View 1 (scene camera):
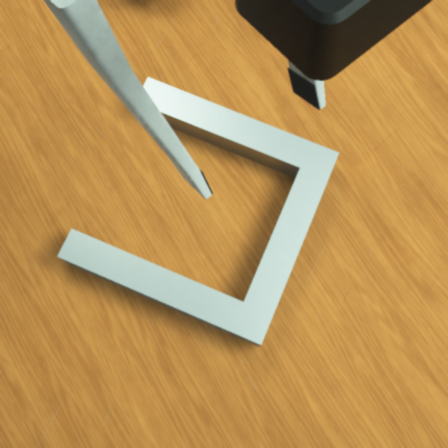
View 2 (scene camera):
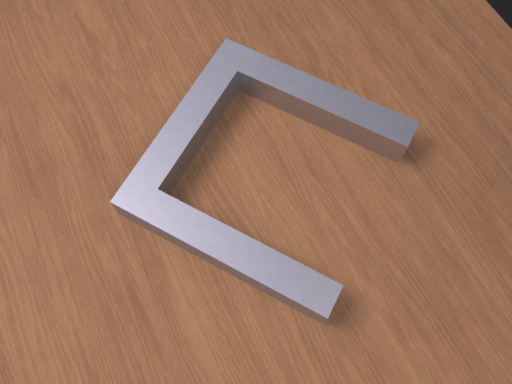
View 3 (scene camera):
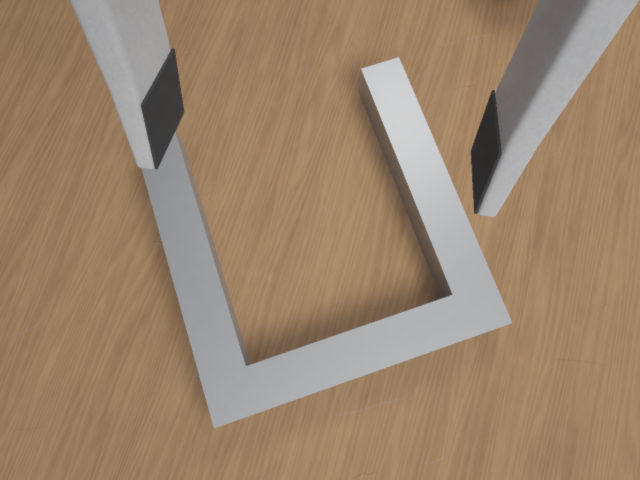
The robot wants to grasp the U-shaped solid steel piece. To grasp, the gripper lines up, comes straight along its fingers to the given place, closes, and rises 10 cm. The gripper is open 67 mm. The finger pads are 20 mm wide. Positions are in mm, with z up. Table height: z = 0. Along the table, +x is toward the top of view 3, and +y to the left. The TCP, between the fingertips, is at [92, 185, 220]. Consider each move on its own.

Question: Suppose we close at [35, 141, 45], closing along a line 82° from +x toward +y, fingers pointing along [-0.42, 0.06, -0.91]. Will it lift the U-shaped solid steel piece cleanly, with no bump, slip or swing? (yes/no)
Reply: no

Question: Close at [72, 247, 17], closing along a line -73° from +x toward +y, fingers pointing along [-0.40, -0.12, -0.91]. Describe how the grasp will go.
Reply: It slips out of the fingers as they lift.
